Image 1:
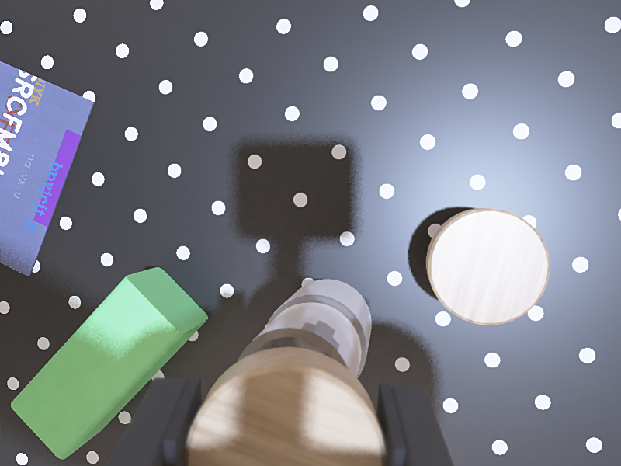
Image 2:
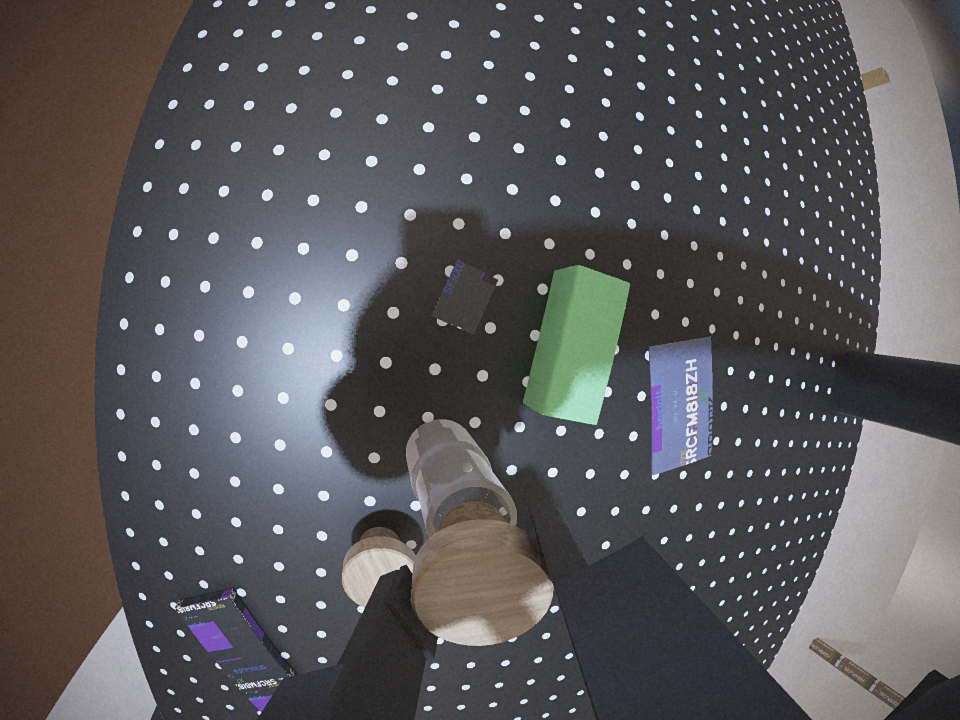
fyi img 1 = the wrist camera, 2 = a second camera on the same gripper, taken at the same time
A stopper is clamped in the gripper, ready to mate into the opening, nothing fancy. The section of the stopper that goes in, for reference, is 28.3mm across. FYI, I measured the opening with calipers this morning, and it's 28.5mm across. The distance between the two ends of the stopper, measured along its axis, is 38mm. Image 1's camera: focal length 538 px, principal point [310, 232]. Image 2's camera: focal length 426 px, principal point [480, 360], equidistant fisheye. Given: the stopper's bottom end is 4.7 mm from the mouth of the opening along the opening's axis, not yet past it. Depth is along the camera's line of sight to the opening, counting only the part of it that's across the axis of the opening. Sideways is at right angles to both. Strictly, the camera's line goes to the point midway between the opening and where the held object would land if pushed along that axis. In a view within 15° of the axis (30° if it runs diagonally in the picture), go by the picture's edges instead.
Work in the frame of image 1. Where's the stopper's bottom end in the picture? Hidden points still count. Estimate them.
[291, 393]
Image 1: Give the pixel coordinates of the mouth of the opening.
[291, 388]
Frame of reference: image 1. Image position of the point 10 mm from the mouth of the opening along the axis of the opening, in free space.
[283, 401]
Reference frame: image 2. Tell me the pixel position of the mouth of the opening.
[472, 522]
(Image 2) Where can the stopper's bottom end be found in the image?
[472, 530]
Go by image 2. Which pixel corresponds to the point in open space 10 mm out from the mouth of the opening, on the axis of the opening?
[478, 535]
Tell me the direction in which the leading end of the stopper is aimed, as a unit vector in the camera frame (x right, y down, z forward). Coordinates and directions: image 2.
[-0.09, -0.17, 0.98]
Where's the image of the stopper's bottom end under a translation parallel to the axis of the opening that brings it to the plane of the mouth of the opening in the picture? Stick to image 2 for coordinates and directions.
[470, 524]
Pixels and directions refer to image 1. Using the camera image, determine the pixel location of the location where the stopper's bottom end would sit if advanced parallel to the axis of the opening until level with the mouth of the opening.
[295, 388]
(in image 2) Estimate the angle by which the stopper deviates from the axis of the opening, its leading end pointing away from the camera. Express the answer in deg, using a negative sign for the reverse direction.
-0.7
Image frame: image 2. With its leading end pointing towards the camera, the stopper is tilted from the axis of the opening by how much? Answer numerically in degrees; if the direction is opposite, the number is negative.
0.7
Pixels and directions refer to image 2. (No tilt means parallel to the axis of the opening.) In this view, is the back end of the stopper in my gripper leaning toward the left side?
Yes
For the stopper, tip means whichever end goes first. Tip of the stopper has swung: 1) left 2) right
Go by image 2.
2
